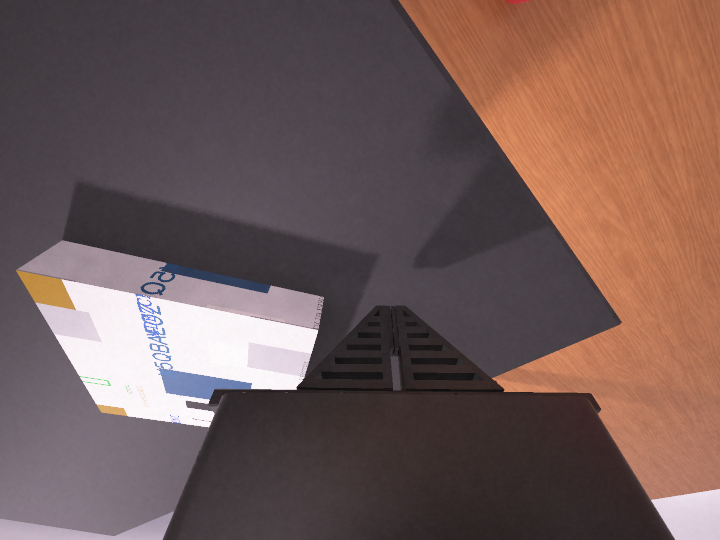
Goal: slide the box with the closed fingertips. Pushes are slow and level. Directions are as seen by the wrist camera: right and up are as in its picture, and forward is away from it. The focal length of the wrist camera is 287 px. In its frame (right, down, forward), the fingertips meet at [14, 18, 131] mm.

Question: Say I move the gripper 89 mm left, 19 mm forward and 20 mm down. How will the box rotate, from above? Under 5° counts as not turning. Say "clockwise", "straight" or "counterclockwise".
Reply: counterclockwise

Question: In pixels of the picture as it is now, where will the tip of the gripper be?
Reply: [216, 343]
